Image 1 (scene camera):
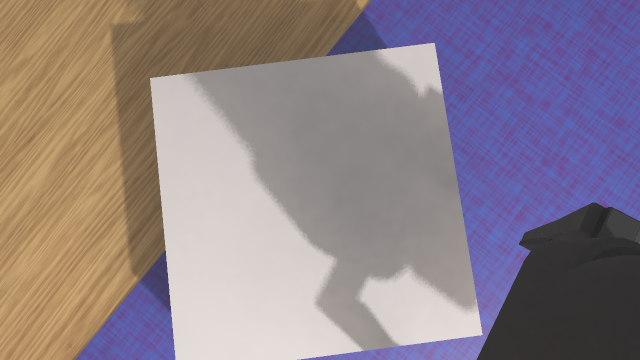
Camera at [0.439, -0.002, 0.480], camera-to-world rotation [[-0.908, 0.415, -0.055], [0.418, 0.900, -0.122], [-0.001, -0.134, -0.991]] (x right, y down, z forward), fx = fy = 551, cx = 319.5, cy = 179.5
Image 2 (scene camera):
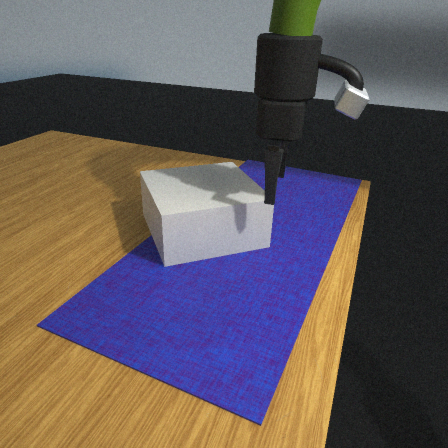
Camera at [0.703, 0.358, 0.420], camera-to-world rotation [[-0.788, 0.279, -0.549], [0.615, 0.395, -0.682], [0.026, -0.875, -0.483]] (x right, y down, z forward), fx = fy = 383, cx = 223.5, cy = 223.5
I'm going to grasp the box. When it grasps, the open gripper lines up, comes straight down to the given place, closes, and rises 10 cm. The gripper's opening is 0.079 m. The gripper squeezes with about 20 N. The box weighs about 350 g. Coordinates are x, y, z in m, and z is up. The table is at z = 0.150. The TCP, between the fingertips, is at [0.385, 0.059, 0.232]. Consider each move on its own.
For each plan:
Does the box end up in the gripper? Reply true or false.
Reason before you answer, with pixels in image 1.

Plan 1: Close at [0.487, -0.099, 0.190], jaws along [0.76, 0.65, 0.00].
Open fingertips: [130, 193] and [196, 63]
Their height above the table: 0.040 m
Way in: clear.
The fingers overlap it by 0.030 m from their tips.
They meet a corner or a slope.
That's too steep for friction to hold.
Answer: false

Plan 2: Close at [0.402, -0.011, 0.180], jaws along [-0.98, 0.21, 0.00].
Open fingertips: [304, 227] and [445, 195]
Their height above the table: 0.030 m
Way in: a finger hits the box at [301, 235].
Answer: false
